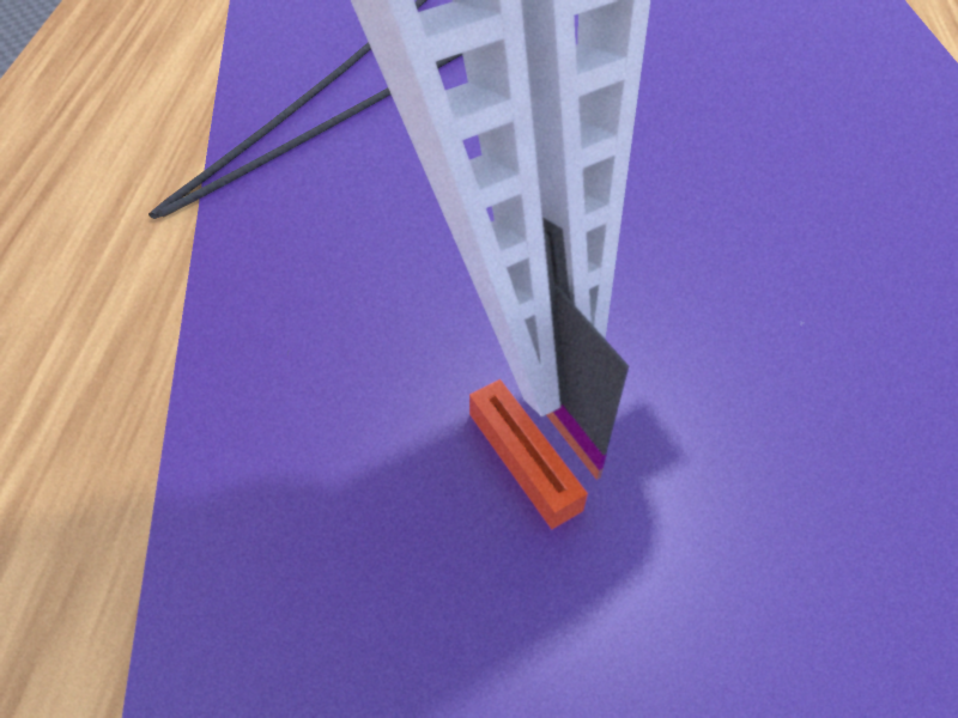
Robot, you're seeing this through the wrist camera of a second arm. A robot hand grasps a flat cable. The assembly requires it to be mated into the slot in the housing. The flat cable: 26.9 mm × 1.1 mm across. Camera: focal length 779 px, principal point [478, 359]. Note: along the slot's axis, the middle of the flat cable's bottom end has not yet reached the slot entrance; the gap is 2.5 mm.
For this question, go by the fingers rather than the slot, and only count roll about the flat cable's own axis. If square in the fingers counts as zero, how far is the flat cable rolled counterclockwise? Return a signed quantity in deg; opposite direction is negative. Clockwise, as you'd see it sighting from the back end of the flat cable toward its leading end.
0

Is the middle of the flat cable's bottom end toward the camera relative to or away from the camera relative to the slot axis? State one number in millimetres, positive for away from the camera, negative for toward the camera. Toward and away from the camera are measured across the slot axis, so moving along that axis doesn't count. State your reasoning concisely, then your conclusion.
Leading end at [561, 431], slot at [525, 441]
Gap along the axis ≈ 2.5 mm
Pushed straight in, it lands at [560, 437]
Its miss has a component of 9.3 px away from the camera
Scale that way ≈ 3.93 px/mm
Offset = 9.3 / 3.93 = 2.4 mm
Final answer: 2.4
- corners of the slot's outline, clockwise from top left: [489, 398], [495, 395], [565, 488], [558, 492]
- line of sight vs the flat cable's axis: 32°
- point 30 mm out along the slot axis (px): [534, 359]
